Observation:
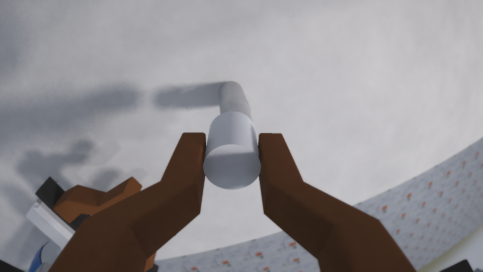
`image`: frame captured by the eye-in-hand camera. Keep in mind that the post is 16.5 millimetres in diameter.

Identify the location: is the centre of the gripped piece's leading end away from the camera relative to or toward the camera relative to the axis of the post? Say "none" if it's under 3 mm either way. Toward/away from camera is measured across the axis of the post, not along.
Toward

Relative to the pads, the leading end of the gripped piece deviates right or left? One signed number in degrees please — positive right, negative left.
0.0

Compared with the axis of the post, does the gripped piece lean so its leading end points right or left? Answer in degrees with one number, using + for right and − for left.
5.5

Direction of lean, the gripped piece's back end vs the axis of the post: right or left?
Left
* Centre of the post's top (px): (238, 124)
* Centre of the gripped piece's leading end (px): (232, 132)
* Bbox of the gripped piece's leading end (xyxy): [209, 111, 255, 150]
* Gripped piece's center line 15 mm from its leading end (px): (232, 149)
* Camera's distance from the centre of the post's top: 13.3 cm
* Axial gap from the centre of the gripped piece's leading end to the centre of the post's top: 19 mm
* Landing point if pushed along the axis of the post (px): (229, 115)
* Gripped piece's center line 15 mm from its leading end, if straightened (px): (235, 148)
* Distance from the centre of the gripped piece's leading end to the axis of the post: 8 mm
